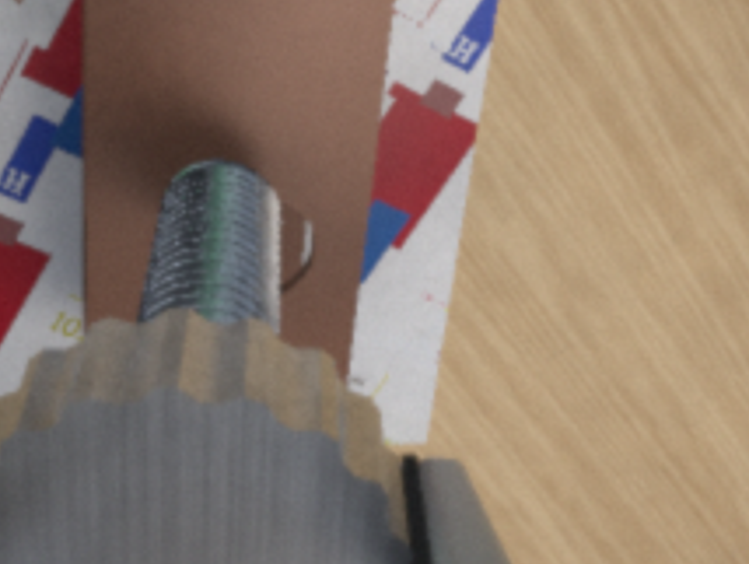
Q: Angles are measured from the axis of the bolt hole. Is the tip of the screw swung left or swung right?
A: It's swung right.
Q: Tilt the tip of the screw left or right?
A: Left
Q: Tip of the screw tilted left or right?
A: Right
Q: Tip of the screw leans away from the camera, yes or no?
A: Yes
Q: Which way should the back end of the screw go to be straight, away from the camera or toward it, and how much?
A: Away from the camera, 5 degrees.
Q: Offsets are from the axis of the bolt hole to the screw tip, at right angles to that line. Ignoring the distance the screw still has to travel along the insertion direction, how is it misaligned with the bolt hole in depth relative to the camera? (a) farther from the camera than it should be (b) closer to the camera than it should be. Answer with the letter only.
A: b
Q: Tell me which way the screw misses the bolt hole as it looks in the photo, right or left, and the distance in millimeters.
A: Left, 4 millimeters
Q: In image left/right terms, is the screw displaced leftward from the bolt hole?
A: Yes
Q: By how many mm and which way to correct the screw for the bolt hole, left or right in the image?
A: 4 mm right
